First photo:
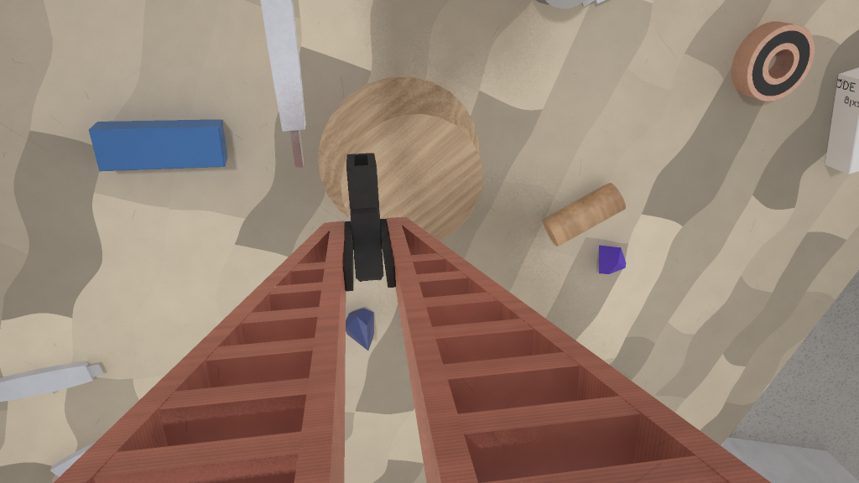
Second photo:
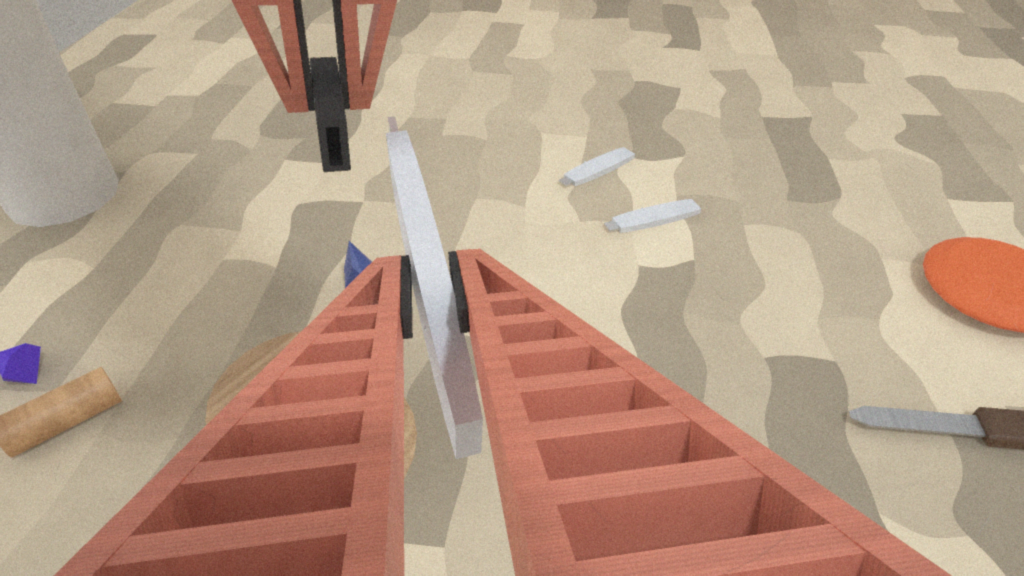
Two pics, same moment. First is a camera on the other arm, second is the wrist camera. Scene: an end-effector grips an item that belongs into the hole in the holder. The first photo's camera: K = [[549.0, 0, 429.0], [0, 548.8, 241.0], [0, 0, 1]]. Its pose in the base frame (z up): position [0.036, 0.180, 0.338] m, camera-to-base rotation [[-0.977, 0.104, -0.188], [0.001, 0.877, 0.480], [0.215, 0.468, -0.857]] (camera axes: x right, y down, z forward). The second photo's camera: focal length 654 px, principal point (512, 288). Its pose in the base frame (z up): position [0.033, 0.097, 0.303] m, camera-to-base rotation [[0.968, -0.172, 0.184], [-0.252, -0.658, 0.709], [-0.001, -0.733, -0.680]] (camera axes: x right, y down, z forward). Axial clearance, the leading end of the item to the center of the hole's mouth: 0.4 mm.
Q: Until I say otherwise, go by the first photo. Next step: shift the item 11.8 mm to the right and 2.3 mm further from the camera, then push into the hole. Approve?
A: Not yet. Tilt the item's rear end 4° nearer to the camera, pivoting on its leading end. Turn it 4° clockwise, as seen from its rear end. Then make that move, and slide it straight in.
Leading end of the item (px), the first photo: (299, 164)
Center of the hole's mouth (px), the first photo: (361, 160)
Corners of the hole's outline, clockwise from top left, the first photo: (354, 155), (367, 154), (368, 165), (354, 165)
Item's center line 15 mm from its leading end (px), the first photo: (288, 83)
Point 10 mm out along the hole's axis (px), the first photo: (357, 108)
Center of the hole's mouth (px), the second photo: (334, 146)
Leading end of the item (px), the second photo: (392, 132)
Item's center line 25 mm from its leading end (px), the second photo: (415, 223)
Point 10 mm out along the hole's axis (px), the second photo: (338, 179)
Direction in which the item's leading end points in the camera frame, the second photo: [-0.26, -0.79, 0.55]
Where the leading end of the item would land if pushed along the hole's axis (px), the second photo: (392, 131)
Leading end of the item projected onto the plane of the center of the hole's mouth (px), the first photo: (300, 167)
